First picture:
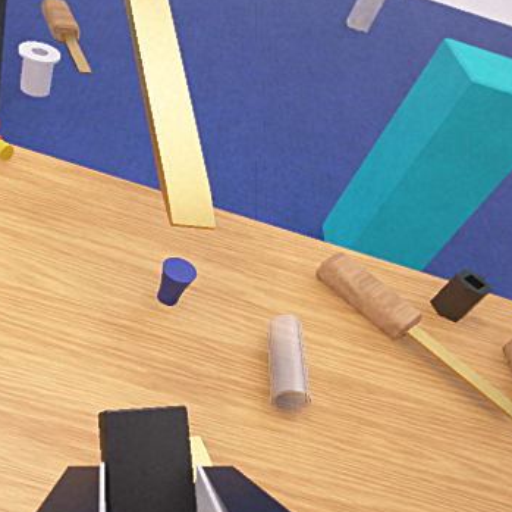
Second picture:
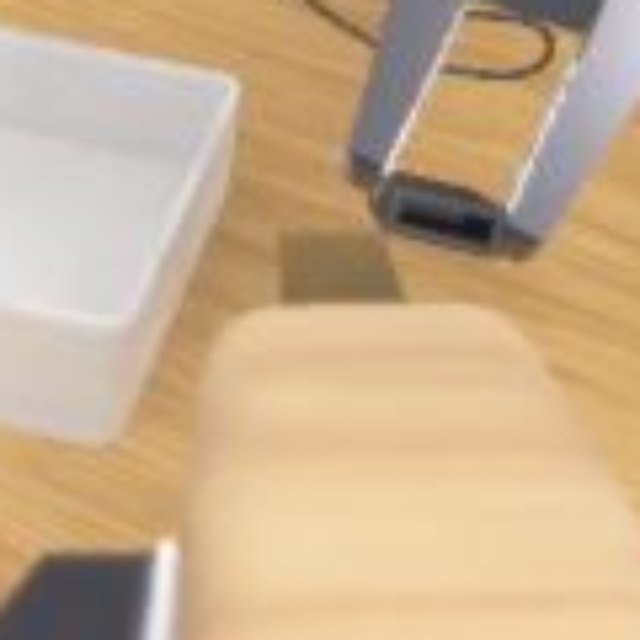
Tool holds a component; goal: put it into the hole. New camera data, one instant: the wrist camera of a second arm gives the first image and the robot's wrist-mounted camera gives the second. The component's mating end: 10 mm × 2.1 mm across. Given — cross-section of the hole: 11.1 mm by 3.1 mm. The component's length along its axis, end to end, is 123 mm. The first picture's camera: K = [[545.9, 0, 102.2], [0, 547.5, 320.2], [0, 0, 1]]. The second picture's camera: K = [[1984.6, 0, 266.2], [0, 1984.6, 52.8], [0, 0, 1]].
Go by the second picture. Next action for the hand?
Tilt the component's rear end 5.8° toward the top of the picture, pivoting on its tip. Roll it 14.1° clockwise, as seen from its rear end. Move the component 14.1 mm to the right and 0.6 mm toward the bottom of the picture. Then push it straight in.
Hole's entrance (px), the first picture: (141, 408)
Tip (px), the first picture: (193, 226)
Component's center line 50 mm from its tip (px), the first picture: (149, 17)
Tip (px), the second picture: (326, 237)
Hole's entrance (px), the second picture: (445, 221)
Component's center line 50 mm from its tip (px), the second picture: (355, 358)
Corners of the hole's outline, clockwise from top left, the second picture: (401, 196), (496, 219), (489, 246), (395, 223)
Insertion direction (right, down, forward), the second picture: [0.02, 0.02, 1.00]
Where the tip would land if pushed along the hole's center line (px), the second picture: (322, 215)
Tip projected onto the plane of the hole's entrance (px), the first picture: (213, 405)
